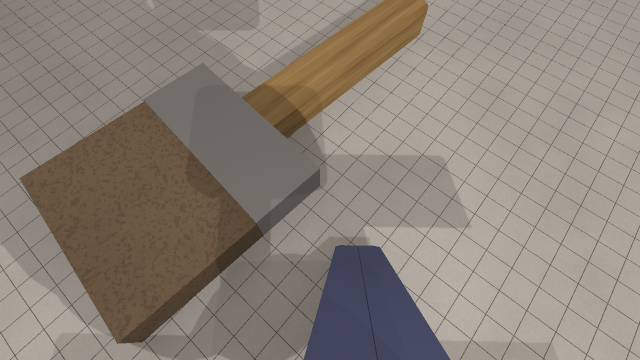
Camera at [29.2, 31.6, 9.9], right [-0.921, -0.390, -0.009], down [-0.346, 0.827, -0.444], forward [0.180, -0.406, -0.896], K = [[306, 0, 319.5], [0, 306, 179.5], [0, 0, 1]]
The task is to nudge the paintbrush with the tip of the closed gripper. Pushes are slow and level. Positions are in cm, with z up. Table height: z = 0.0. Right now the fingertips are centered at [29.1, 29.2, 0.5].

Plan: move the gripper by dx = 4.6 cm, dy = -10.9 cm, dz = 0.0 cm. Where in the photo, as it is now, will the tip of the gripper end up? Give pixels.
[343, 4]

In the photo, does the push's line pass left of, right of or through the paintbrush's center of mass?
Right of it

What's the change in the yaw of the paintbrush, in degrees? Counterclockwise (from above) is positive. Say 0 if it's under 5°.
20
